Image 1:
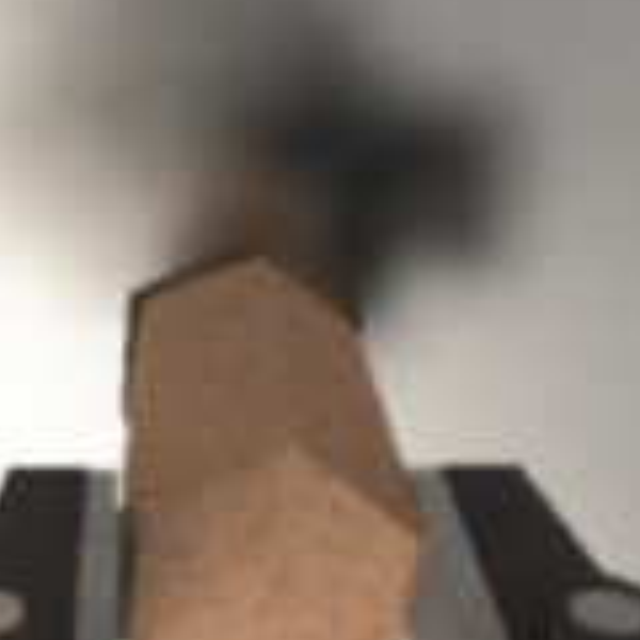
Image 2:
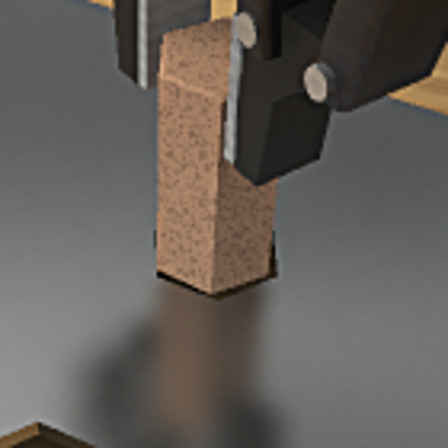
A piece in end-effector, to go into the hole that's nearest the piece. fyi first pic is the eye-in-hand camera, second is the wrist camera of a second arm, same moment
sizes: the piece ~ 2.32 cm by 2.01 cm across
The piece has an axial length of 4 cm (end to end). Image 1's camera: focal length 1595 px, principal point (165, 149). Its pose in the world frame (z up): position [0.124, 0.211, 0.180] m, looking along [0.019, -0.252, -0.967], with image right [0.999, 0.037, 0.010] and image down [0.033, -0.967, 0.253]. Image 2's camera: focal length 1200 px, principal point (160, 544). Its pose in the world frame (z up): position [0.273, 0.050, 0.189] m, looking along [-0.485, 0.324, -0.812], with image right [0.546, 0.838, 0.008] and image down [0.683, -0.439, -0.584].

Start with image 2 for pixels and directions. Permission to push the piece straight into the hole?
No. Twist the piece 5° counterclockwise, as seen from its rear end. Then guide it straight in.
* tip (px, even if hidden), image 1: (240, 370)
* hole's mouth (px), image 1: (240, 364)
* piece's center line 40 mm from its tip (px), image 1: (271, 592)
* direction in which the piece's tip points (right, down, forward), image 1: [-0.01, -0.25, 0.97]
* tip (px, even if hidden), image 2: (213, 253)
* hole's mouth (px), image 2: (215, 253)
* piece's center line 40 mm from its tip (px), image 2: (224, 55)
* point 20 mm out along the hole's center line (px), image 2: (221, 161)
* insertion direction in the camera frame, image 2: [-0.01, 0.58, 0.81]
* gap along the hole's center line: 0.0002 m
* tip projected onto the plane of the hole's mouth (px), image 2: (213, 254)
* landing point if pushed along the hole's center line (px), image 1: (239, 369)
